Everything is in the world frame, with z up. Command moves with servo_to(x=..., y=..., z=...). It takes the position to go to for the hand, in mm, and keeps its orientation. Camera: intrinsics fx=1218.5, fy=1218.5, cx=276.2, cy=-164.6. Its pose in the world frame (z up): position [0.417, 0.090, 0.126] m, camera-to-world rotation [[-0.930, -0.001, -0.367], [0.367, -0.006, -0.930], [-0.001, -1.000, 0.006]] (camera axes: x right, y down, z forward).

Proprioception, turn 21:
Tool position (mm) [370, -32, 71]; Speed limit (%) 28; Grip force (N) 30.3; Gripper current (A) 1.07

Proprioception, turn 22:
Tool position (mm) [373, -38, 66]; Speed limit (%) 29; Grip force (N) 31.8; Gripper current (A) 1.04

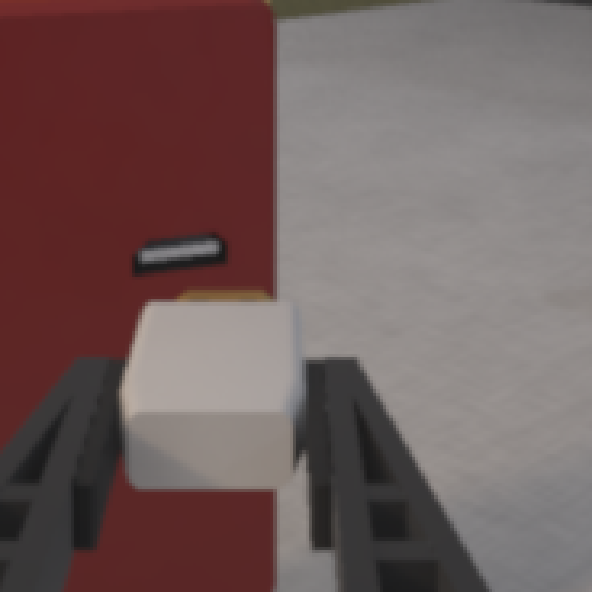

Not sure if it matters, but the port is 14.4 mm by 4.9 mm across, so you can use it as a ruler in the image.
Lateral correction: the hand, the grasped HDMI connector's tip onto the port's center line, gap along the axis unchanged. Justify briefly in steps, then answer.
Now at [373, -38, 66]
Move by [0, 0, 1]
x: 373 + 0 = 373
y: -38 + 0 = -38
z: 66 + 1 = 67
Answer: servo_to(x=373, y=-38, z=67)

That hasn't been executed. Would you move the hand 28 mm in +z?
servo_to(x=373, y=-38, z=94)
